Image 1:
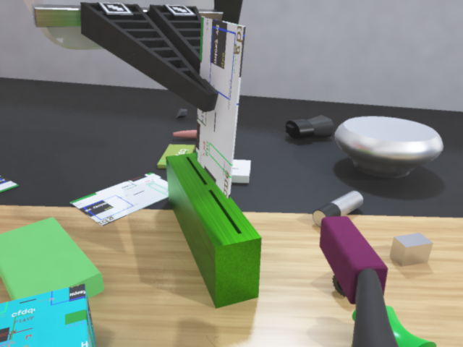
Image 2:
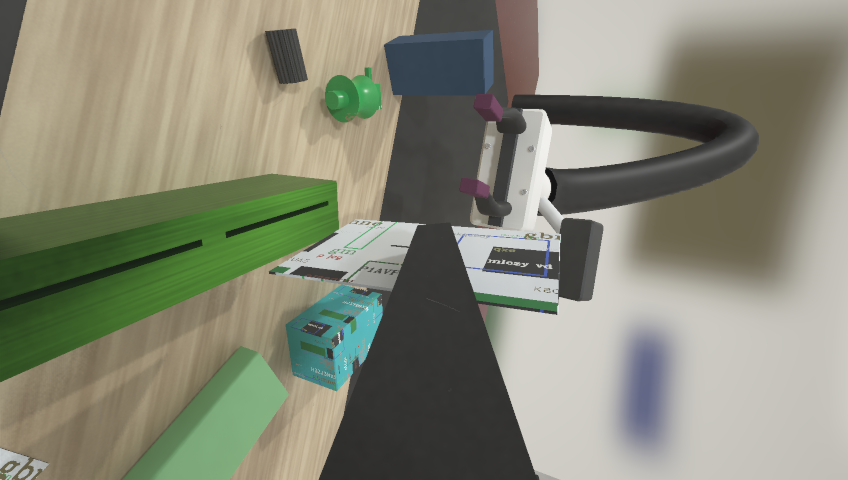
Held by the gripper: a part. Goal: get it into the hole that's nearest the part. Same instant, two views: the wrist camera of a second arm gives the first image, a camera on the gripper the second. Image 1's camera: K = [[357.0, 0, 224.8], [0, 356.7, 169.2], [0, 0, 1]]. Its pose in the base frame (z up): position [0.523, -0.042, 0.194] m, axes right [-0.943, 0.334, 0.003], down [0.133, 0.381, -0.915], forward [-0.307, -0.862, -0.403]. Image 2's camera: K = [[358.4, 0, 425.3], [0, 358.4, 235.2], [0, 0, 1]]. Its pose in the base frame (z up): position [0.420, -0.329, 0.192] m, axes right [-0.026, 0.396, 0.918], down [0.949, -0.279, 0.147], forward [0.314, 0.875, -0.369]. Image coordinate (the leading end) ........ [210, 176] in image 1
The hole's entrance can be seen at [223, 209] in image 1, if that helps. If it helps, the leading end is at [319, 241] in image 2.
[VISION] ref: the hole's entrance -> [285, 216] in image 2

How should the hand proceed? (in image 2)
Swing the part's back end 4.2° down in the image, pivoting on its leading end. Roll it 3.5° clockwise, as seen from its back end. Shift the part 7.6 mm up in the image and 2.3 mm away from the camera. Then slide it straight in.

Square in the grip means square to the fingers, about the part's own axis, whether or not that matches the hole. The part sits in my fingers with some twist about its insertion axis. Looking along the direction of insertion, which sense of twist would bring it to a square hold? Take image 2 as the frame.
Counterclockwise

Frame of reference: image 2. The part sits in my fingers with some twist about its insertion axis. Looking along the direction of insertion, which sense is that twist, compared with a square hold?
Clockwise
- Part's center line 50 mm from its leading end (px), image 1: [216, 93]
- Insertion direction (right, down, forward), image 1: [0.00, 0.91, 0.40]
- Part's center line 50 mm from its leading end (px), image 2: [445, 254]
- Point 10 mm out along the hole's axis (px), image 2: [304, 219]
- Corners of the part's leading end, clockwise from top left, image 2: [271, 269], [353, 220], [354, 222], [271, 271]
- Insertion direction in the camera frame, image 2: [-0.92, -0.15, 0.37]
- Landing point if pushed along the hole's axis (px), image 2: [277, 233]
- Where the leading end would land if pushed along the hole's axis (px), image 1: [211, 207]

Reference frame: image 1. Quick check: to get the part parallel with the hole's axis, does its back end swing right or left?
Left

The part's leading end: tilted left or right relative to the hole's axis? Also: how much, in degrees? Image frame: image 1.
Left, 4.1°
